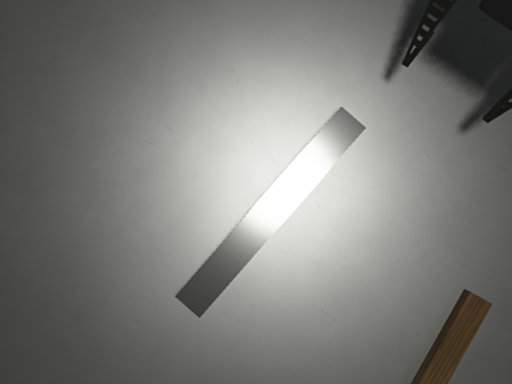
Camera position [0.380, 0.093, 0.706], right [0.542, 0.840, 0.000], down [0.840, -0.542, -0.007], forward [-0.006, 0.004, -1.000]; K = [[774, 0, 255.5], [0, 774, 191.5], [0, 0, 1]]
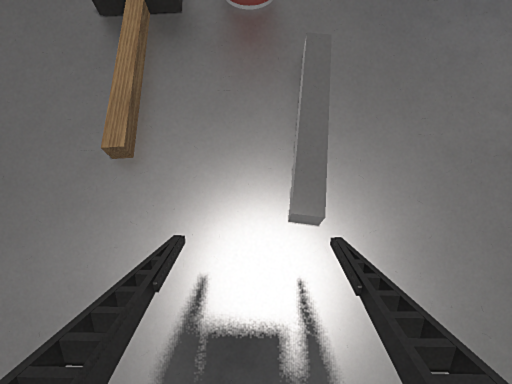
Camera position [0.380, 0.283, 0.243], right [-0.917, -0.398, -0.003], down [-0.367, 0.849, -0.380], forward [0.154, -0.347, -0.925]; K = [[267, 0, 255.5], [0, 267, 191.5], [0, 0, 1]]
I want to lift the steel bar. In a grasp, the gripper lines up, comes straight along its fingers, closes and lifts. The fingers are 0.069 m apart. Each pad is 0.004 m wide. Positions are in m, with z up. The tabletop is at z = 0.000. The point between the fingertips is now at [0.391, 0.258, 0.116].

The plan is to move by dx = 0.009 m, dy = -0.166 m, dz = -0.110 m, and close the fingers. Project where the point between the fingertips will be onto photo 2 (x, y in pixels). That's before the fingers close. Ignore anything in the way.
[310, 117]

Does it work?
Yes.

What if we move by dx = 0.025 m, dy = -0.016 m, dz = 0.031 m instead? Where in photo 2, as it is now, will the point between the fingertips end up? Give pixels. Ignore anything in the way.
[216, 163]

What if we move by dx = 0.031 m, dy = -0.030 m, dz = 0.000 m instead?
[226, 165]

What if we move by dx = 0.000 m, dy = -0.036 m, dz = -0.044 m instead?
[278, 204]

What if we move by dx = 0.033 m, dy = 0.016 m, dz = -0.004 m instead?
[182, 244]

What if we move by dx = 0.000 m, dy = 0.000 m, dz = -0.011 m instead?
[257, 244]

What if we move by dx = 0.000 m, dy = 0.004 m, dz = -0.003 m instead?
[254, 248]

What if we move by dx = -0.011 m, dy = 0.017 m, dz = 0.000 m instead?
[266, 284]
